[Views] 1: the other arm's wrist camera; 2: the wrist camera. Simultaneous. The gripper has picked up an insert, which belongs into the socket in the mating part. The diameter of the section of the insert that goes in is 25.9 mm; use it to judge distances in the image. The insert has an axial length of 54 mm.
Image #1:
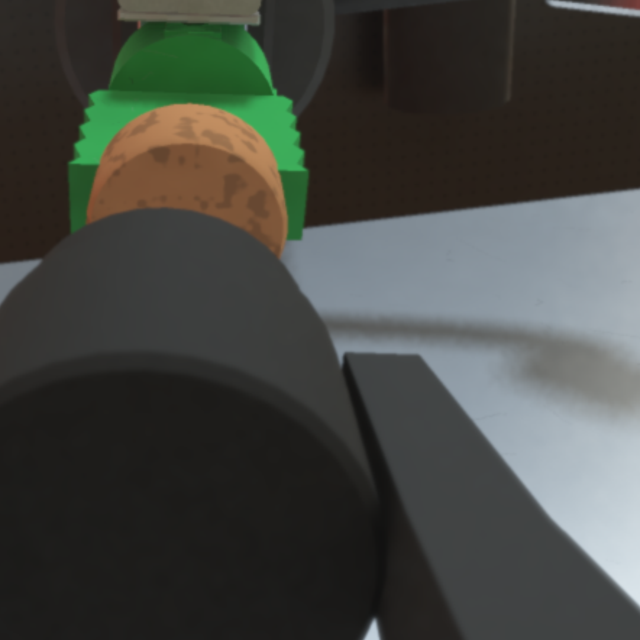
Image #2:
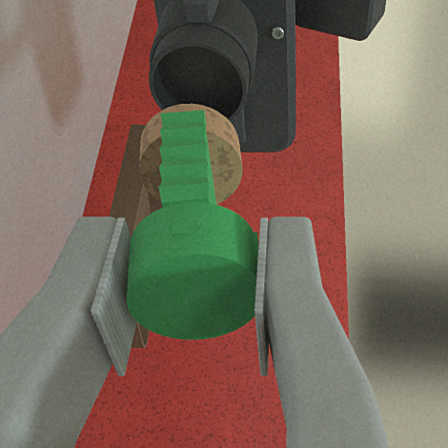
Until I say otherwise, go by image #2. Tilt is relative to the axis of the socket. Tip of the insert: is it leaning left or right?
Left.

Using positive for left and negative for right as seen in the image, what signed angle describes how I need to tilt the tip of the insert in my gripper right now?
-8°

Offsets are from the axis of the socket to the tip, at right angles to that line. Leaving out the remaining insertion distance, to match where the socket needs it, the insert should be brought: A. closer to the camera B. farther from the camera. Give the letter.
B

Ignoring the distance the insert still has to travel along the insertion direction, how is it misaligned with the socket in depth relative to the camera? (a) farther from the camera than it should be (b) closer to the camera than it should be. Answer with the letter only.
b

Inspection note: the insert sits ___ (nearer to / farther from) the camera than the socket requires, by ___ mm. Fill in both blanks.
Nearer to, 2.2 mm

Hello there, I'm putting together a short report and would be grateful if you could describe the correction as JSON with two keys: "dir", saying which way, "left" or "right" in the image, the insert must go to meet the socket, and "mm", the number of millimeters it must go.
{"dir": "left", "mm": 1.0}

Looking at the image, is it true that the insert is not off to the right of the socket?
No
